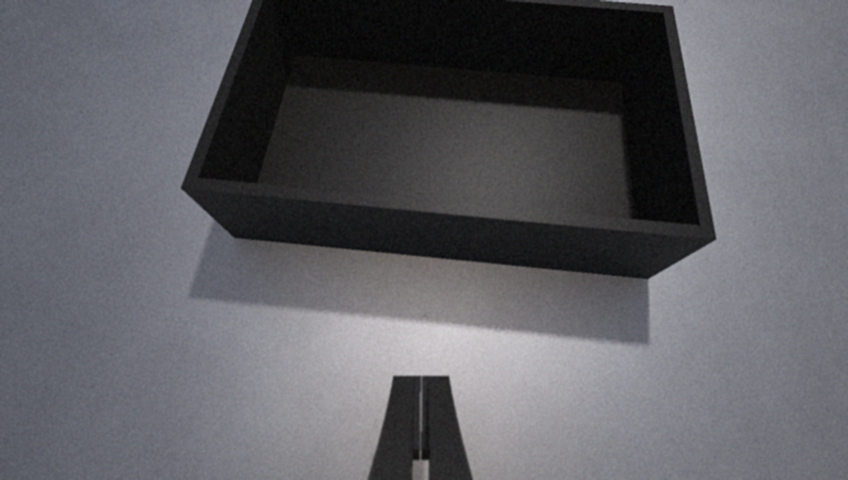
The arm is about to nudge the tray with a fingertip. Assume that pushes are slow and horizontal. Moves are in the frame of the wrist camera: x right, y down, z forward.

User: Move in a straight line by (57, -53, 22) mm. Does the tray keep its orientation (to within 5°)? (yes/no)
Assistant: no

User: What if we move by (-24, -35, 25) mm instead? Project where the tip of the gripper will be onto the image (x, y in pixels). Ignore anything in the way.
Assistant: (349, 249)

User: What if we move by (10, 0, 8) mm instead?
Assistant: (454, 371)

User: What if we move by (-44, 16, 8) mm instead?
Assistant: (268, 427)

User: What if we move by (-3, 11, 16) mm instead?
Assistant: (411, 399)
